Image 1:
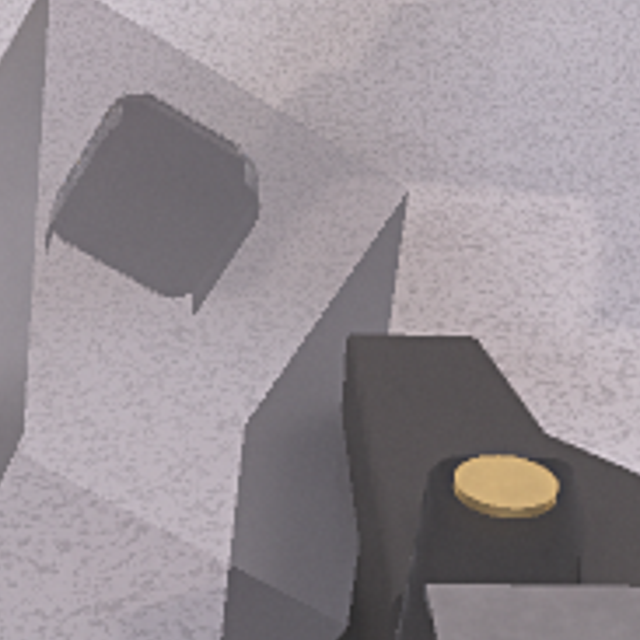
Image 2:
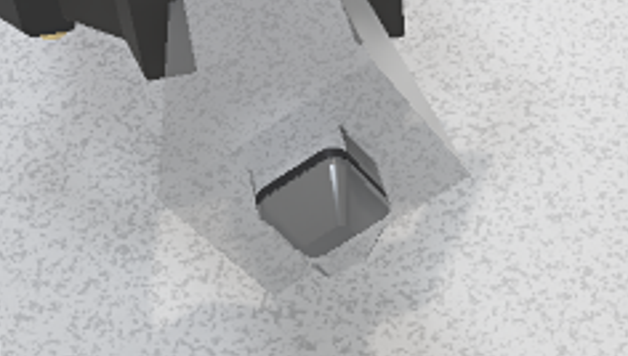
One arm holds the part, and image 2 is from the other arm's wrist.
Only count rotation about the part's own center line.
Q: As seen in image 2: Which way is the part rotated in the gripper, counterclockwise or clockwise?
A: counterclockwise
